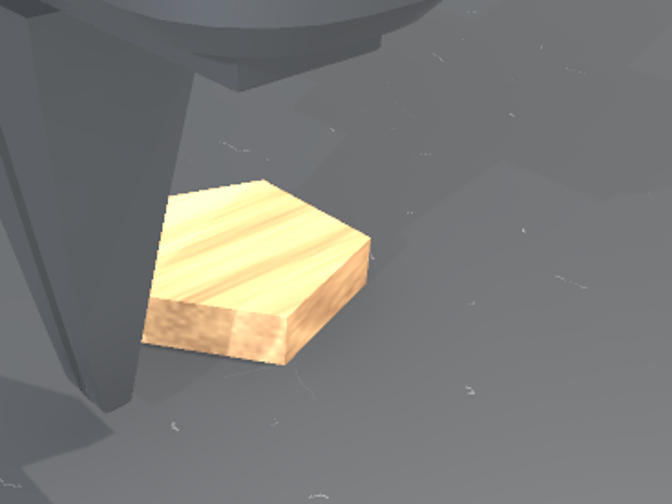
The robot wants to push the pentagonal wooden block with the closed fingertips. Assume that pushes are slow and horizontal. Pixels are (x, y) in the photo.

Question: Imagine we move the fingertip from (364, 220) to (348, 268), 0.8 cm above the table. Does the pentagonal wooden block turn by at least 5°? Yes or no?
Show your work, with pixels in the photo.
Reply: In the photo, it goes mostly down.
The center of mass is at (230, 265).
The push's line passes right of the center of mass.
Pushing down, right of the center of mass, turns it clockwise.
Answer: Yes
